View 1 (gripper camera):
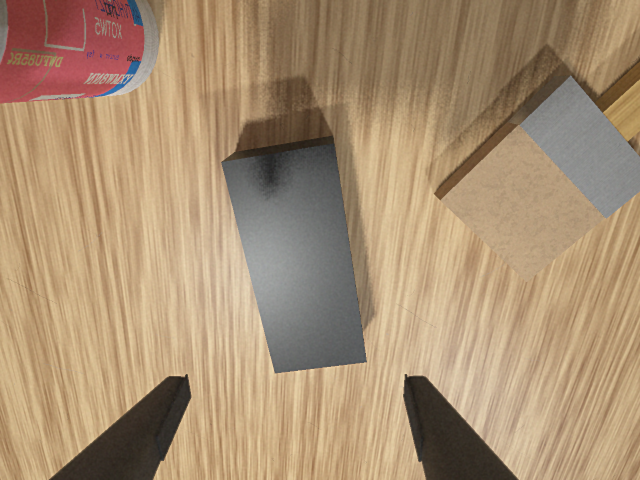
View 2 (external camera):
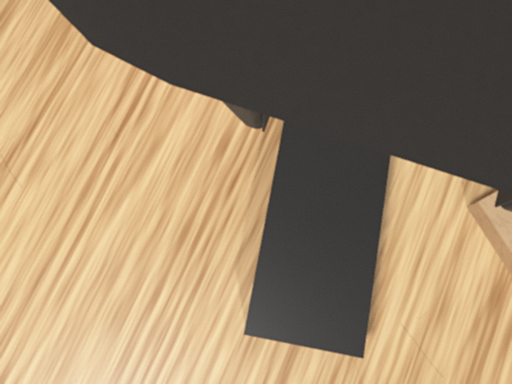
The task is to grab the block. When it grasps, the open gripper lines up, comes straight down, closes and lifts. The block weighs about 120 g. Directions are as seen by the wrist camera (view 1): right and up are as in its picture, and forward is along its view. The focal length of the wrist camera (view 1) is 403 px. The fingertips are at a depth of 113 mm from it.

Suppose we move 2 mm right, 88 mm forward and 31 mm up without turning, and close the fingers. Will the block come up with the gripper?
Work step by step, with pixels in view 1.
Open fingertips: [250, 260] and [370, 259]
Their height above the table: 9 mm
Way in: clear.
The fingers overlap it by 17 mm from their tips.
Width at the pads: 48 mm
Once gripped, the pads press on it about 10° from head-on.
Weight: about 120 g
Center of mass: [302, 260], 2 mm horizontally from the middle of where it's gripped
The pads can hold that.
Answer: Yes.
